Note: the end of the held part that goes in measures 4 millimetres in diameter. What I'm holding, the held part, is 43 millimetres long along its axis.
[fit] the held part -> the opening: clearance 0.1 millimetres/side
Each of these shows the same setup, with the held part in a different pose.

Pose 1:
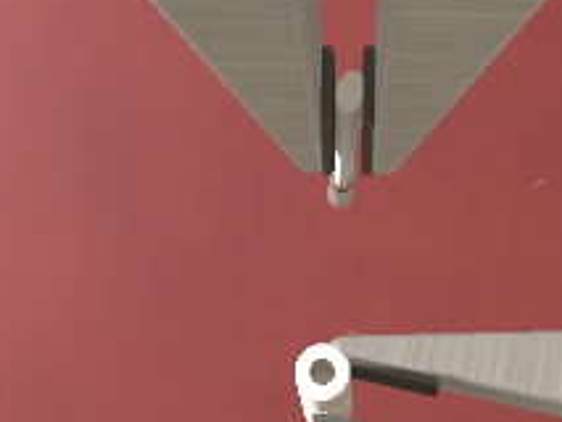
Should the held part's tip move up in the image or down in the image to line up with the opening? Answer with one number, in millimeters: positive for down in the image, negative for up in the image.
29.4

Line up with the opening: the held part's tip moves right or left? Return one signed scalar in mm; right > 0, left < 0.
-2.7

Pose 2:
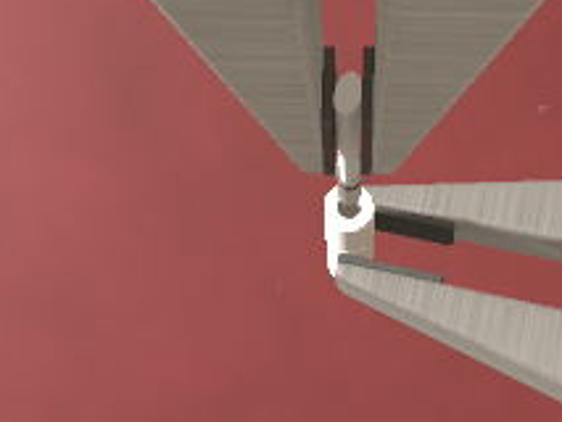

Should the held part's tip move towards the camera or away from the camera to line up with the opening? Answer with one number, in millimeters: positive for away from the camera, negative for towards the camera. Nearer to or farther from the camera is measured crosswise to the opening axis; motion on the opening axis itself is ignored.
0.0

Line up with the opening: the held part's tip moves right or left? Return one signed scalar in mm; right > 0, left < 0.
0.0

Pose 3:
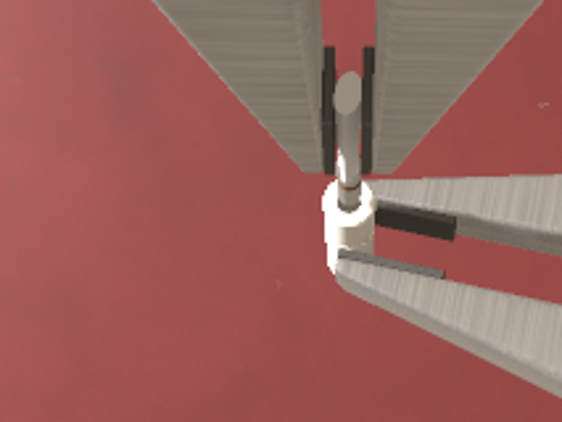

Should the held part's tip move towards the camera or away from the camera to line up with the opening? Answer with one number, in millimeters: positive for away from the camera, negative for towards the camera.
-0.1

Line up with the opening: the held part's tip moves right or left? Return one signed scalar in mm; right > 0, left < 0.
0.0

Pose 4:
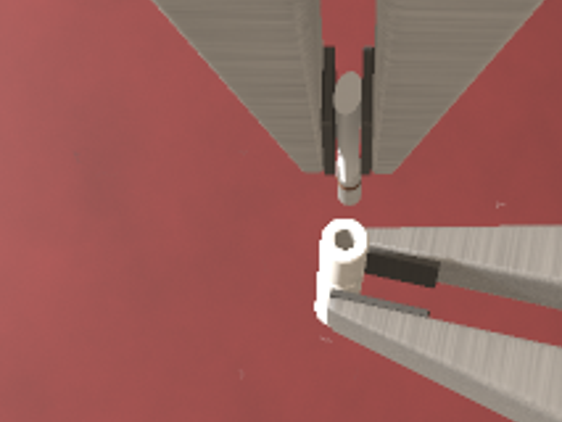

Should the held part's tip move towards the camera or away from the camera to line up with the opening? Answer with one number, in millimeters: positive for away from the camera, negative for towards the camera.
1.7

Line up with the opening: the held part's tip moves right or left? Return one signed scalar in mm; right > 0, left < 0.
0.3

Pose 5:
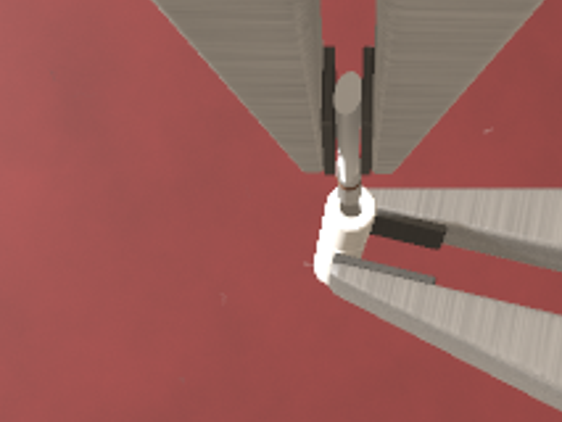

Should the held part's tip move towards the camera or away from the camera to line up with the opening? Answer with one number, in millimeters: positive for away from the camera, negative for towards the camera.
2.1

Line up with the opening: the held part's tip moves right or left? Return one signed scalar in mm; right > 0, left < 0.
0.9

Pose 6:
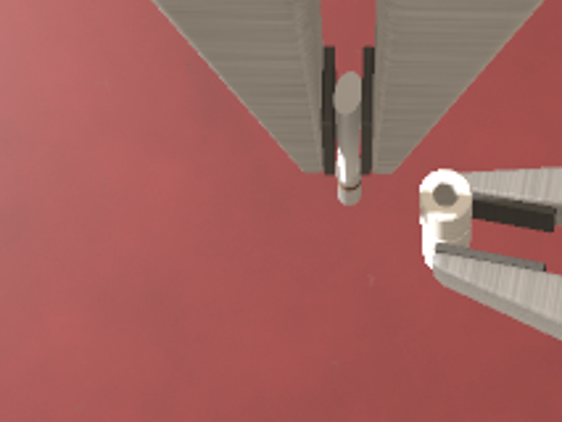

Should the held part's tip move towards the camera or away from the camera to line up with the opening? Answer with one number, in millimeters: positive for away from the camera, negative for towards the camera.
-2.2

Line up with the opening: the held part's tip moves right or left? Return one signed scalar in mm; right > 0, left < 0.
16.3

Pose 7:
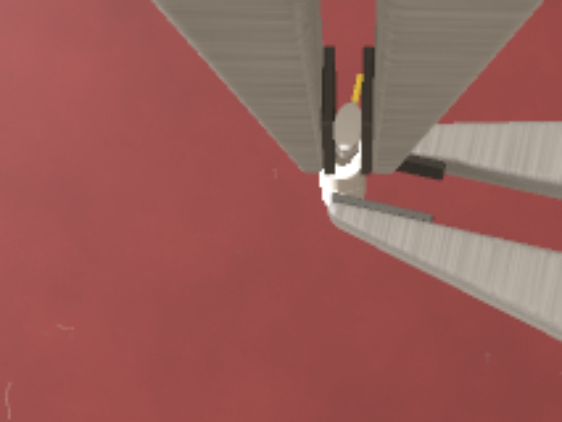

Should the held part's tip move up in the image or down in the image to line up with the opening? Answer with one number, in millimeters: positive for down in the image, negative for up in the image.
-1.0

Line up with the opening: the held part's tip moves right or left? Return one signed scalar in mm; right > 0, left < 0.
-0.9

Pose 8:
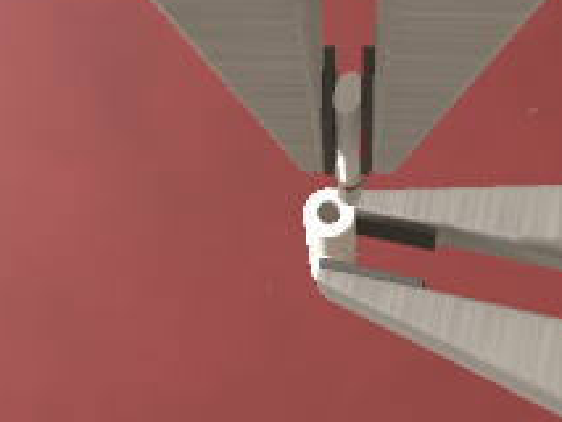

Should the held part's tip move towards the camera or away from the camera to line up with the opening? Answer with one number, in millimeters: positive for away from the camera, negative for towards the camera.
-0.6

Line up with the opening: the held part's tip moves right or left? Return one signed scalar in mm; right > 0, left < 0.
-3.6
